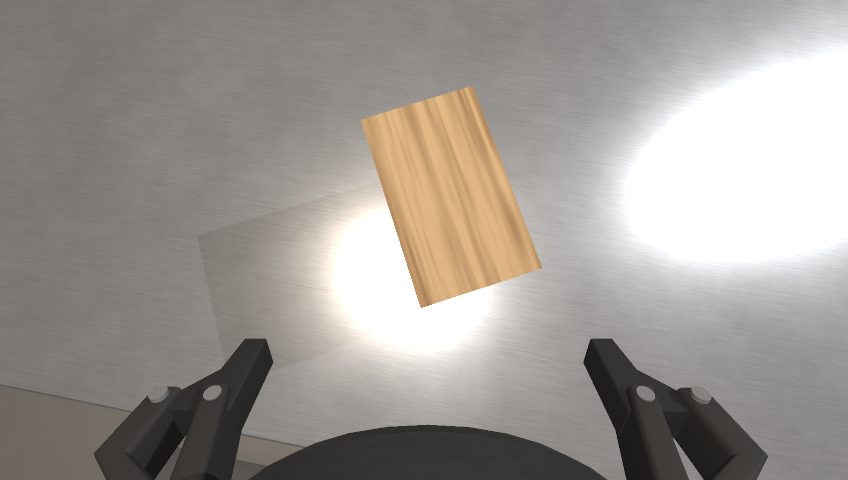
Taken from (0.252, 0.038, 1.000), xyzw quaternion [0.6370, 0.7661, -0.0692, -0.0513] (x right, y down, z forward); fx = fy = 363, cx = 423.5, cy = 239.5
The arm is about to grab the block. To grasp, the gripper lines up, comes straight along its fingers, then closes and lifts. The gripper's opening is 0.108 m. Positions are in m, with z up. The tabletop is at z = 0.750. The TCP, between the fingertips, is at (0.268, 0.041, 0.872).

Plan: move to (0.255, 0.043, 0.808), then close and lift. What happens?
A finger catches its edge, and pushes it aside.
